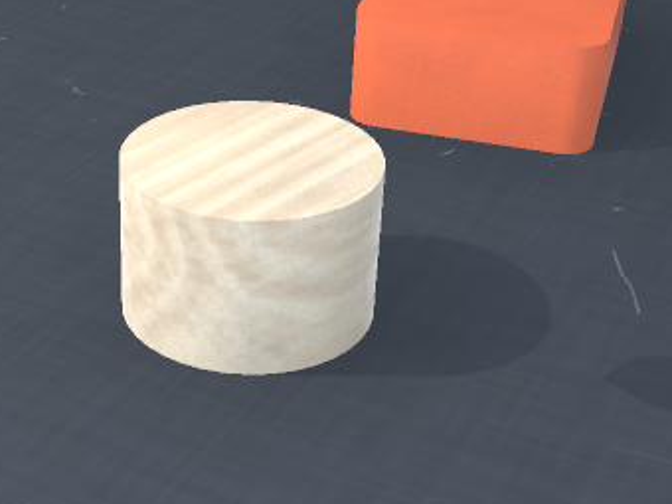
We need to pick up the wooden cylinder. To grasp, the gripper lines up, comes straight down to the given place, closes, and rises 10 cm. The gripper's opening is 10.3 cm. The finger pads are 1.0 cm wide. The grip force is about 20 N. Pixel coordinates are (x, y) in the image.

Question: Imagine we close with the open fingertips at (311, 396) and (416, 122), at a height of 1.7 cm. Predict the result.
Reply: It slips out as the fingers close.
